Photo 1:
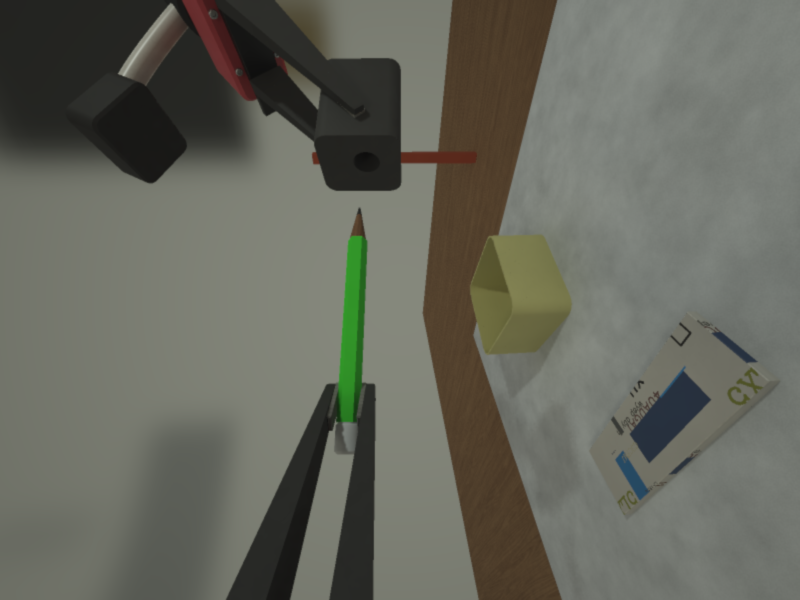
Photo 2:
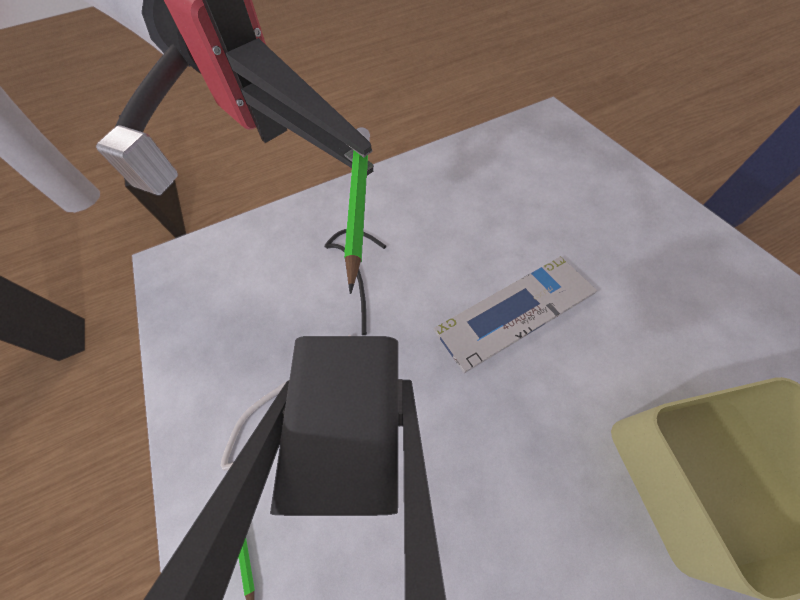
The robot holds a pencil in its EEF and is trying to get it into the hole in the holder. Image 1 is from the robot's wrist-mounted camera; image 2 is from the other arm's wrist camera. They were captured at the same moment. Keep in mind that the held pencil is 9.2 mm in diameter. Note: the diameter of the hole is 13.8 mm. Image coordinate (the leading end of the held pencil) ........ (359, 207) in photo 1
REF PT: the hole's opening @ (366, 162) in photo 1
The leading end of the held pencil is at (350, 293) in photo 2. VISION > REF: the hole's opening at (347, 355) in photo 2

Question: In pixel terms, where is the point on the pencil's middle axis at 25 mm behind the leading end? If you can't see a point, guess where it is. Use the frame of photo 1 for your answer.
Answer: (357, 252)

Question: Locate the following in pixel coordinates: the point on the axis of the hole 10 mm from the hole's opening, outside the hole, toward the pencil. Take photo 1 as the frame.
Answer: (365, 177)

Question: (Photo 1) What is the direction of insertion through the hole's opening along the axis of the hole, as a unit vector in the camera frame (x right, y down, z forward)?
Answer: [0.00, -0.93, 0.37]

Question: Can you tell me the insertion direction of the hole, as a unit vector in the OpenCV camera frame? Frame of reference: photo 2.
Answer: [0.00, 0.90, -0.44]

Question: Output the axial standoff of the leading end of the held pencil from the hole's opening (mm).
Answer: 29

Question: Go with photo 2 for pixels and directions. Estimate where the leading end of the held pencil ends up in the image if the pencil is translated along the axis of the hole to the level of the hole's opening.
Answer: (346, 353)

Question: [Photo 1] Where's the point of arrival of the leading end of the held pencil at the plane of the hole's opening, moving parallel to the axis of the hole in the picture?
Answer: (362, 162)

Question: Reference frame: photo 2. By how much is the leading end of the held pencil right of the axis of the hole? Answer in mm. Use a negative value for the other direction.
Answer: 0

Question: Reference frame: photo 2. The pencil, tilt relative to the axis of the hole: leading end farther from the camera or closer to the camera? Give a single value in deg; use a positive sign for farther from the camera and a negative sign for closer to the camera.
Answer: 0

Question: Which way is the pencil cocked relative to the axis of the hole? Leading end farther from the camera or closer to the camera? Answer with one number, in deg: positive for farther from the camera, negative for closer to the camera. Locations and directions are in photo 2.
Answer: 0

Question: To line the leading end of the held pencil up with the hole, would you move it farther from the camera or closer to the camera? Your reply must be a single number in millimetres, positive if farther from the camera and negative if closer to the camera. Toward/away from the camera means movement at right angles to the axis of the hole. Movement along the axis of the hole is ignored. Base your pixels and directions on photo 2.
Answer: 2

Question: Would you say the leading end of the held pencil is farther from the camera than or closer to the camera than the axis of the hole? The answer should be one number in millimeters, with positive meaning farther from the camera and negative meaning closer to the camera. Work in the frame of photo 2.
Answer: -2
